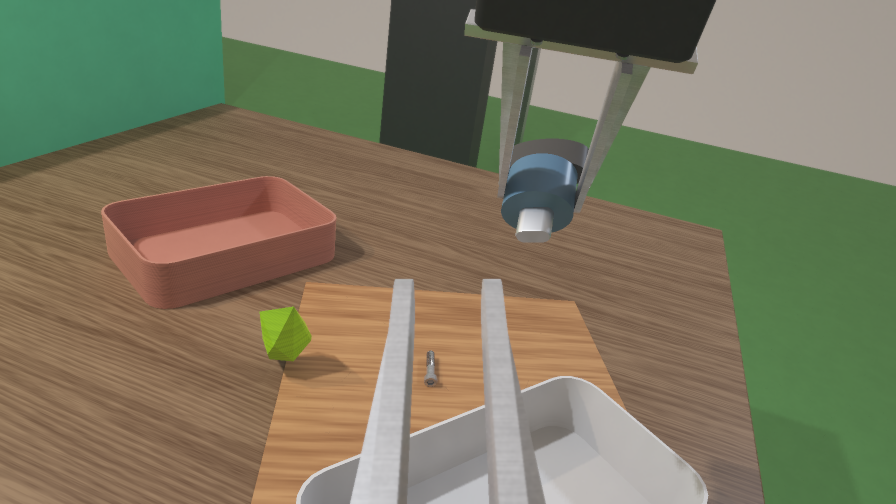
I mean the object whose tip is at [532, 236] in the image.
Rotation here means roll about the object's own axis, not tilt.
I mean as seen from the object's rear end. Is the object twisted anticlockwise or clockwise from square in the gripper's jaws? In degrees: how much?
18 deg clockwise
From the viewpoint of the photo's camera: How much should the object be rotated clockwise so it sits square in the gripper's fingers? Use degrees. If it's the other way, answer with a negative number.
18
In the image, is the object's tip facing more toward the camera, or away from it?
toward
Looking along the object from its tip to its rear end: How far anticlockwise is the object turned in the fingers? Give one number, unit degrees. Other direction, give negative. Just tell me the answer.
18
